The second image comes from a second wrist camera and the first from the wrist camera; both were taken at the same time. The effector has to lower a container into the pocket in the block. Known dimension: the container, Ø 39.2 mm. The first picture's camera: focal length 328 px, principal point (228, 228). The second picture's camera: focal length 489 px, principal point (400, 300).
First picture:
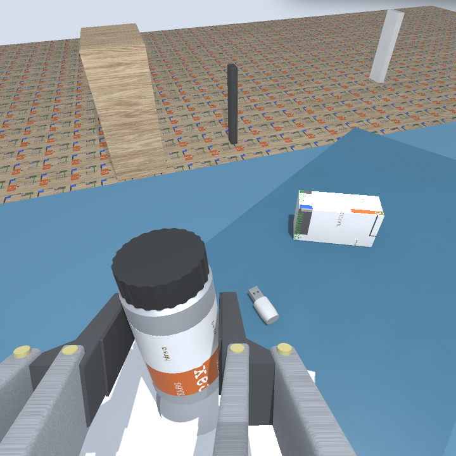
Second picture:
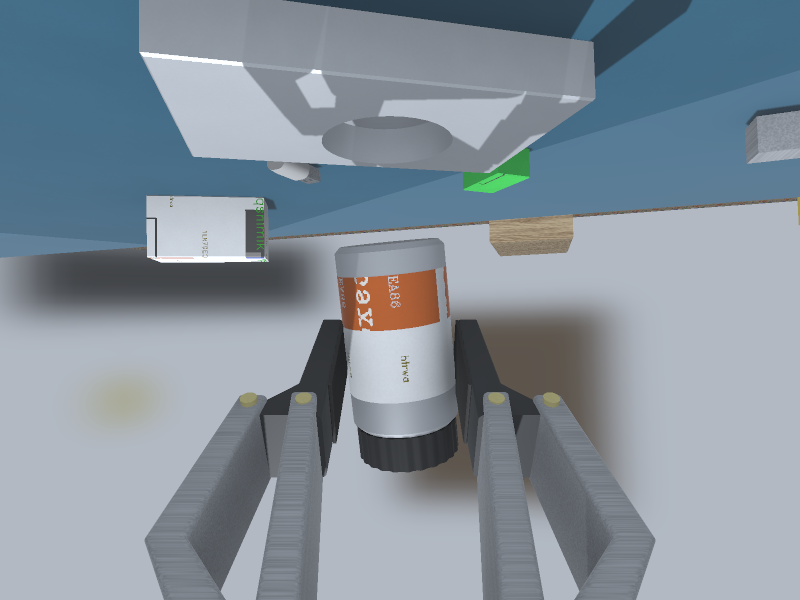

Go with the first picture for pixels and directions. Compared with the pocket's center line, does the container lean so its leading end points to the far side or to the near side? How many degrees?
11° to the near side

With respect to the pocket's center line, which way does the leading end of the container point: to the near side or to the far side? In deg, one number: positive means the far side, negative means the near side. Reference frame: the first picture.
-11

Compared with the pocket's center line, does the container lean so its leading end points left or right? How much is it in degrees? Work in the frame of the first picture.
1° right

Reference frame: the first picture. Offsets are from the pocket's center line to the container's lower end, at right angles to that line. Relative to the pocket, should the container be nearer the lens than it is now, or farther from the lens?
Farther
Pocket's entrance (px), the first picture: (195, 391)
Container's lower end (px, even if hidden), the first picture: (189, 369)
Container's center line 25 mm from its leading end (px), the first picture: (181, 339)
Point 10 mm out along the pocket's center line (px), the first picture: (193, 385)
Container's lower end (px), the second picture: (388, 242)
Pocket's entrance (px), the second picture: (387, 143)
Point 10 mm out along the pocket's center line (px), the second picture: (387, 170)
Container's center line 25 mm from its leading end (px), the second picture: (395, 311)
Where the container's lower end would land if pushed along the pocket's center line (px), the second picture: (386, 140)
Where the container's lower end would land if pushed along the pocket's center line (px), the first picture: (195, 395)

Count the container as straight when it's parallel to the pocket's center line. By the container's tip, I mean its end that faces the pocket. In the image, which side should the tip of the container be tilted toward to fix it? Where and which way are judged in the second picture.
Right

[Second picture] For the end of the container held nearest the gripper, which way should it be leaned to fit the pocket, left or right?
left

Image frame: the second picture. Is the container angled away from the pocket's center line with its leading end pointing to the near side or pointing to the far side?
Near side

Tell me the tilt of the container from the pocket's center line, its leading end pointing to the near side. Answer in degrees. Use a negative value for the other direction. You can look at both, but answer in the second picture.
10
